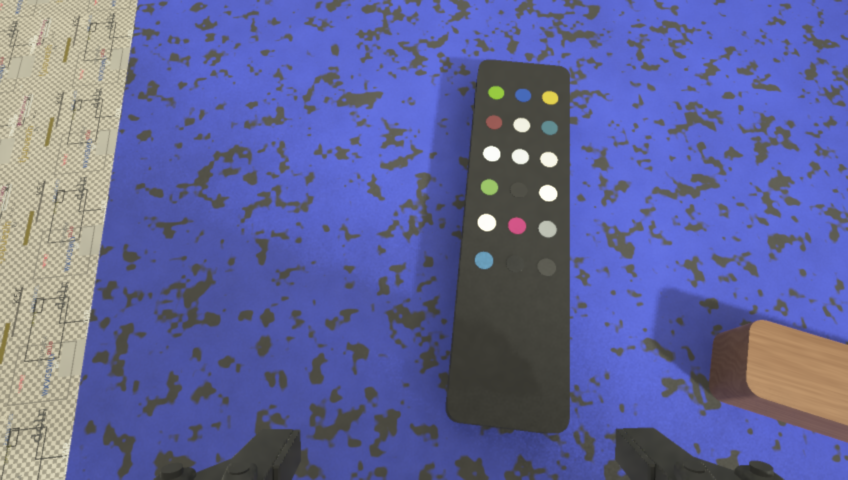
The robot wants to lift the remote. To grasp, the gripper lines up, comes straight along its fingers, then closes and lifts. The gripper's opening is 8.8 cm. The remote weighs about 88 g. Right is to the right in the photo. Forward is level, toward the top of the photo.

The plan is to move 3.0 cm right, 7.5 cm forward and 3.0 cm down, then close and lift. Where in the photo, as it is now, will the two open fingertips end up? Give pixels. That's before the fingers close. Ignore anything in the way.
[412, 237] and [633, 236]

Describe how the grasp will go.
It's held firmly, and lifts cleanly.
